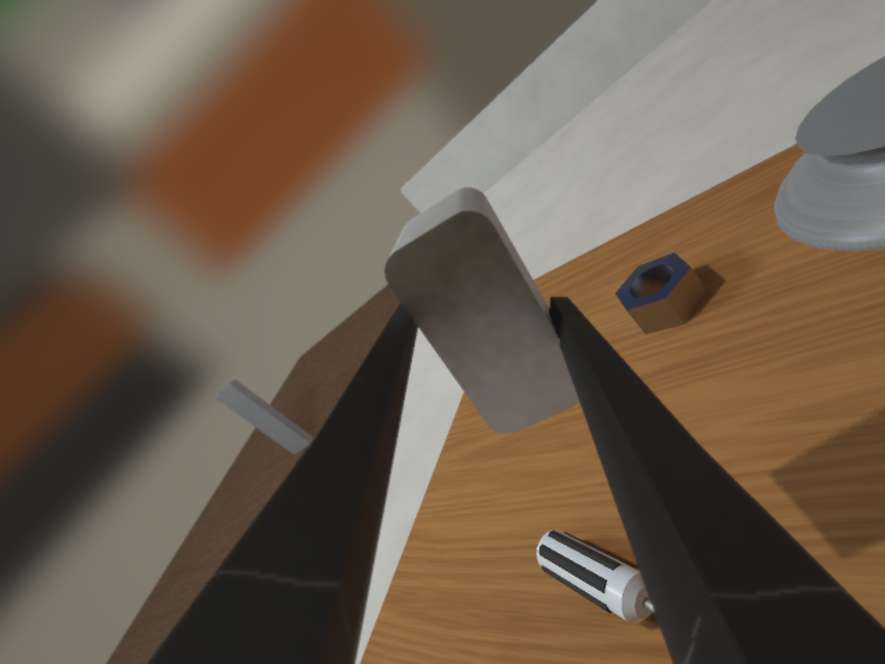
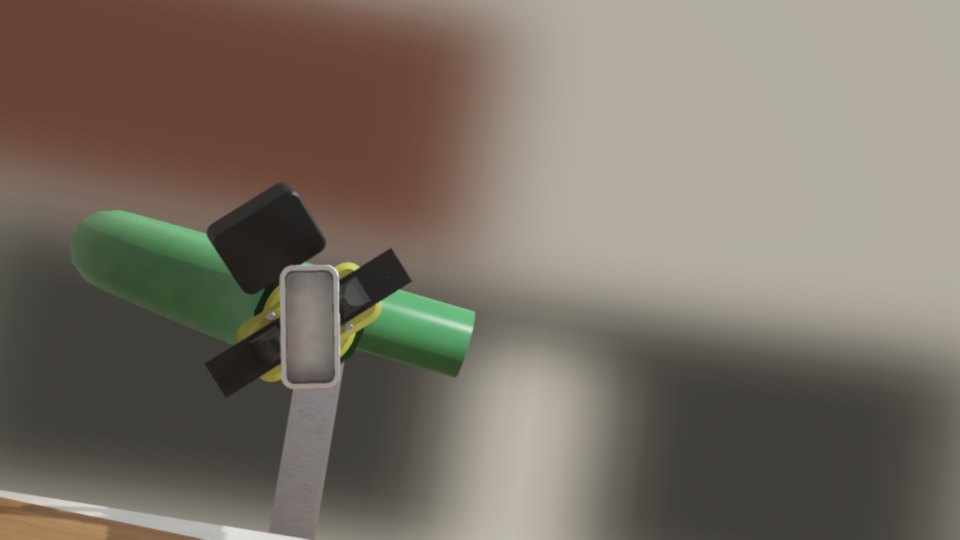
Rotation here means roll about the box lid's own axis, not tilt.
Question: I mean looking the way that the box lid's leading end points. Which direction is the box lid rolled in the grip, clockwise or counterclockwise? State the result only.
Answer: counterclockwise
